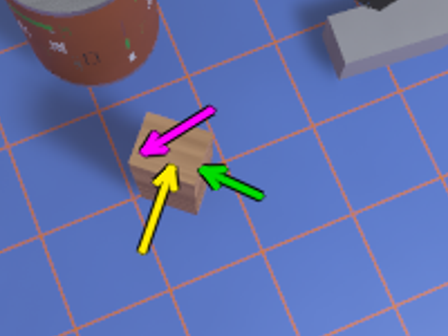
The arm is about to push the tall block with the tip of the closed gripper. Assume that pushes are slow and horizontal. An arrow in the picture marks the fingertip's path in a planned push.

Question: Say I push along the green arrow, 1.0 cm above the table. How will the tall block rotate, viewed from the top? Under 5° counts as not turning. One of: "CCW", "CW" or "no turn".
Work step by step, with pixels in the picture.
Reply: The push goes from [259, 196] to [203, 170].
In the picture, it goes mostly left.
The center of mass is at [174, 167]. Projected to the push's height, it's at [176, 180].
The push's line passes above the center of mass.
Pushing left, above the center of mass, turns it counterclockwise.
Answer: CCW
